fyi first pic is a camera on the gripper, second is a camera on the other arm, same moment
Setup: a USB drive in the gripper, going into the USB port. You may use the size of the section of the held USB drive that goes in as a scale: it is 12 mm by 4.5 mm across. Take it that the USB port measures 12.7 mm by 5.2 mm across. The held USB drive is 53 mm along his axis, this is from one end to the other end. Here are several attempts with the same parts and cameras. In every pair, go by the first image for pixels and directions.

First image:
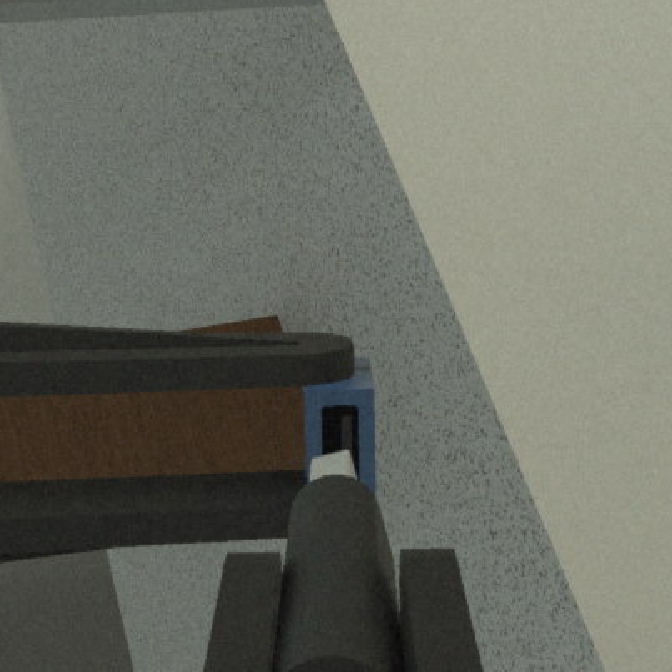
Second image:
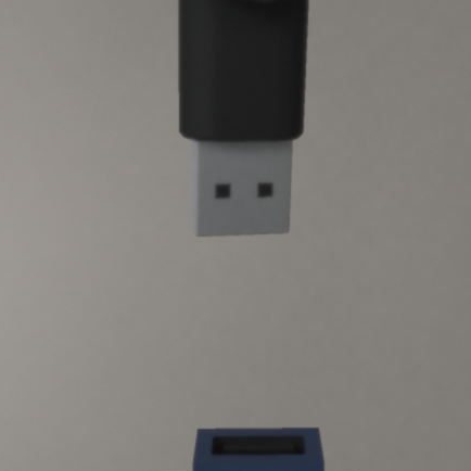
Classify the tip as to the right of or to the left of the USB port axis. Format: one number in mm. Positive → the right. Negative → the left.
0.1
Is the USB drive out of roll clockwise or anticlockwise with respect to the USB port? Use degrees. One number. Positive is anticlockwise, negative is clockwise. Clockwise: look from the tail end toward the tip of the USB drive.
13
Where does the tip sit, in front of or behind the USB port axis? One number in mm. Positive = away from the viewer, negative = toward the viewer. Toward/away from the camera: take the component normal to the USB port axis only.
-2.2
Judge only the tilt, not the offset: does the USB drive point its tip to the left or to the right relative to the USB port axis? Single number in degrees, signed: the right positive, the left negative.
1
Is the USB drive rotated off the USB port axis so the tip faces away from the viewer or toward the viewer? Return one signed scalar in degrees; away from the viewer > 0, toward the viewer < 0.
-2
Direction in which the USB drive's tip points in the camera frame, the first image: [0.01, -0.10, 1.00]

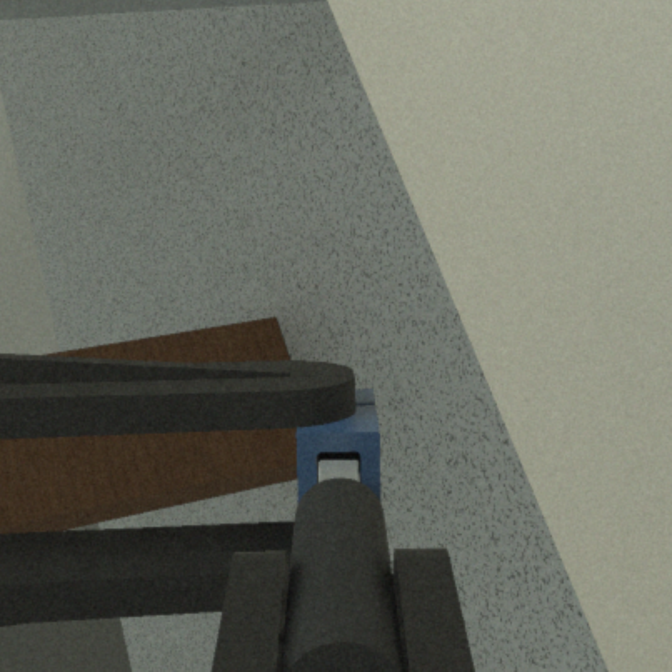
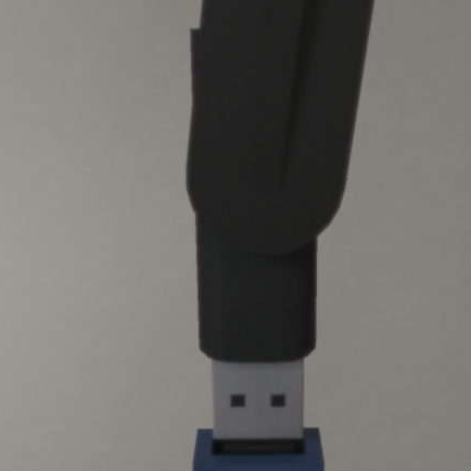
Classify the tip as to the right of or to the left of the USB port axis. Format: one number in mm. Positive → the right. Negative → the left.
0.0
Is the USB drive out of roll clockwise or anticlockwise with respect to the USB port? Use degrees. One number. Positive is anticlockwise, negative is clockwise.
0
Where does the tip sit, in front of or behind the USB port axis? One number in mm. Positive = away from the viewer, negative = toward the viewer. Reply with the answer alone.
0.0
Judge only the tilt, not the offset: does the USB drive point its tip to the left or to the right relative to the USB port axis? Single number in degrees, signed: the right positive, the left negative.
0
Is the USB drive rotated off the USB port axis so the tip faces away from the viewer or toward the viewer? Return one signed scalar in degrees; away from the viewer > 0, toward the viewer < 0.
0
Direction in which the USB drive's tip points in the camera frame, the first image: [0.00, -0.06, 1.00]

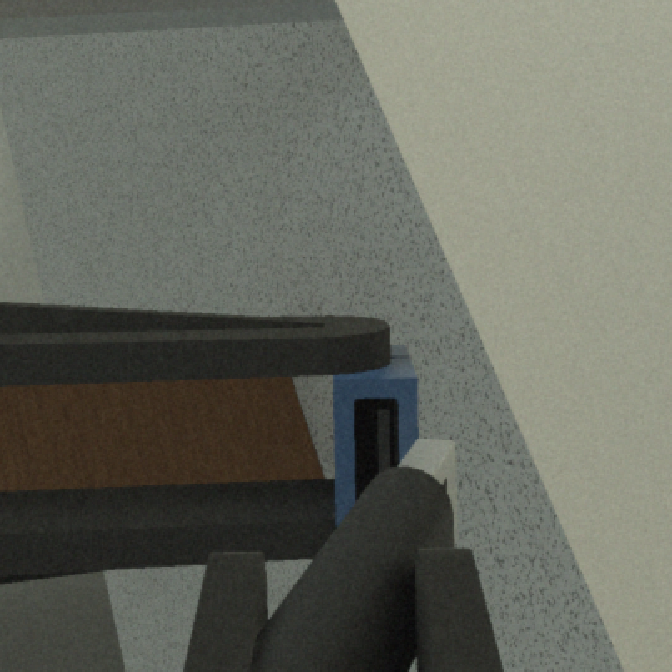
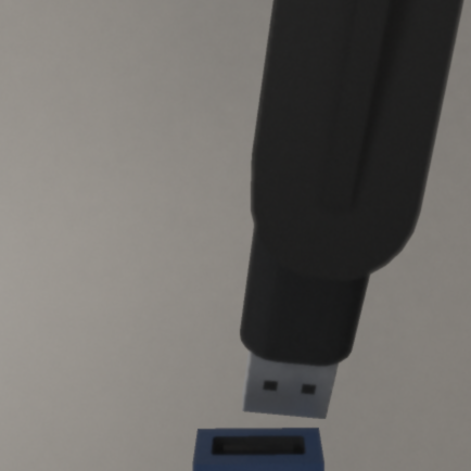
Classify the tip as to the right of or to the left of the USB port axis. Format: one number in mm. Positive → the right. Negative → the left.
5.9
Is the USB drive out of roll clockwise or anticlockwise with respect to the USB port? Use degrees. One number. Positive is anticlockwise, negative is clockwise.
0
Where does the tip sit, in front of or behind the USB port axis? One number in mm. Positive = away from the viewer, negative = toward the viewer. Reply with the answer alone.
5.0
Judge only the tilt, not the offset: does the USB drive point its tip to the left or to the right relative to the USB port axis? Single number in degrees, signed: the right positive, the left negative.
20
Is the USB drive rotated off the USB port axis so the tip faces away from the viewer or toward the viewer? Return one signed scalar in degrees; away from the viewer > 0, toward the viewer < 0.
-3
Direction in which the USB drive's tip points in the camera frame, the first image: [0.31, -0.17, 0.93]
